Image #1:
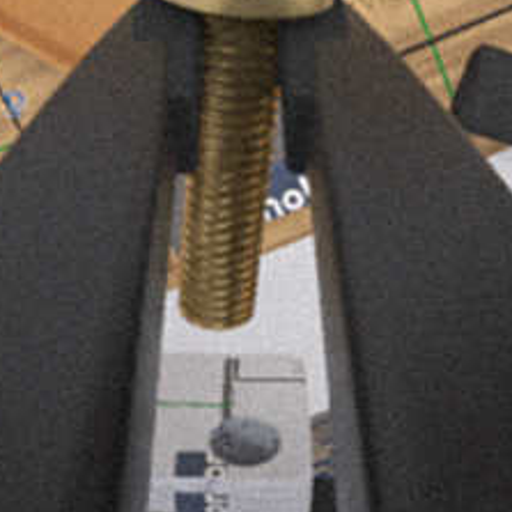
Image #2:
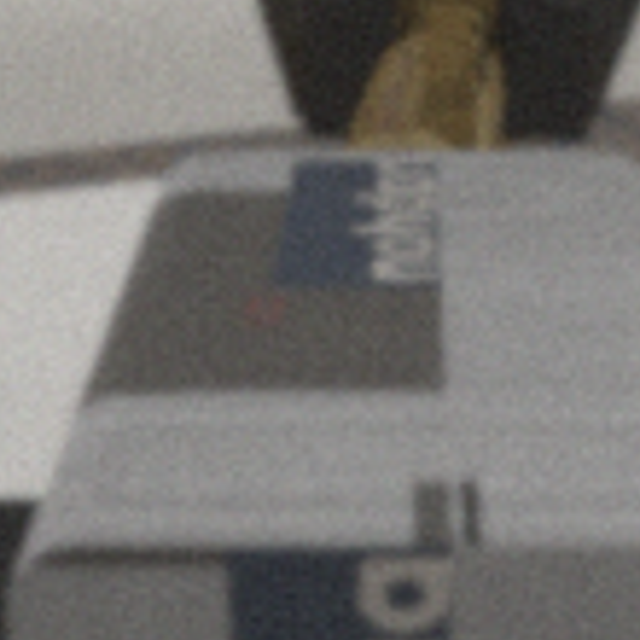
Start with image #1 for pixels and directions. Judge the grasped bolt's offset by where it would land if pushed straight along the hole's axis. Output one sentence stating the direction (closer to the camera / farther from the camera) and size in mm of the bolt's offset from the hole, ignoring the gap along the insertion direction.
The bolt is 3 mm farther from the camera.
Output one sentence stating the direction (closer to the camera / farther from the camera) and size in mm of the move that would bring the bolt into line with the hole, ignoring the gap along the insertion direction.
Move it 3 mm closer to the camera.
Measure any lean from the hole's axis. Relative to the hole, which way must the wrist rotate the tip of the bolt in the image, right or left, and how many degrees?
Right, 4.9 degrees
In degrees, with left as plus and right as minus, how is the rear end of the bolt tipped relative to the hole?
-4.9°
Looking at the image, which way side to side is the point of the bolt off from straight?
Left
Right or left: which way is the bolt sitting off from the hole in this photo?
left
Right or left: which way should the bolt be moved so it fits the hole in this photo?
right
